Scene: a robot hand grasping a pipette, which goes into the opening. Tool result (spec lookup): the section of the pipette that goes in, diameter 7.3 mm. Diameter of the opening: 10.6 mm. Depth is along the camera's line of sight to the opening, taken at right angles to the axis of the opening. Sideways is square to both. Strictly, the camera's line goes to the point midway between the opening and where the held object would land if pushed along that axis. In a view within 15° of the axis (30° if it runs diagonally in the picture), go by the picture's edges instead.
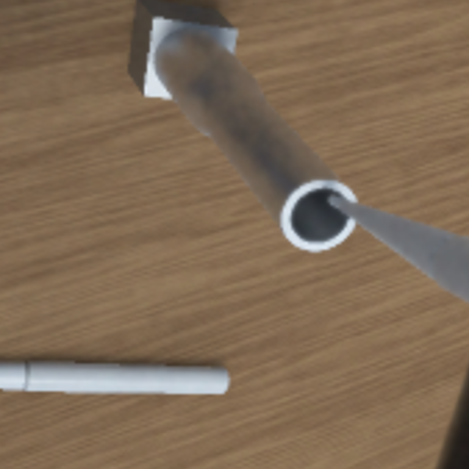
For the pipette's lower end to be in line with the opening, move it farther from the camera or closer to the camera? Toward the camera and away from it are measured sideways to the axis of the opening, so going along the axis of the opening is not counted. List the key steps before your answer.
Tip at [332, 199], opening at [320, 215]
Gap along the axis ≈ 2.4 mm
Pushed straight in, it lands at [328, 194]
Its miss has a component of 12.2 px closer to the camera
Scale that way ≈ 5.06 px/mm
Offset = 12.2 / 5.06 = 2.4 mm
Final answer: Farther

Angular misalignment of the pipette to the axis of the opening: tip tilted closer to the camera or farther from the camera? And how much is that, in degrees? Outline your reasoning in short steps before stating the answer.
Tip at [332, 199]
50 mm back along its center line: [459, 264]
If it were straight, that would be at [460, 342]
The difference has a component of 53.9 px closer to the camera
At about 5.71 px/mm, that's 53.9 / 5.71 = 9.4 mm
Its rear end leans asin(9.4 / 50) = 11° that way, so its tip points farther from the camera
Final answer: Farther, 11°
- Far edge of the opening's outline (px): [337, 235]
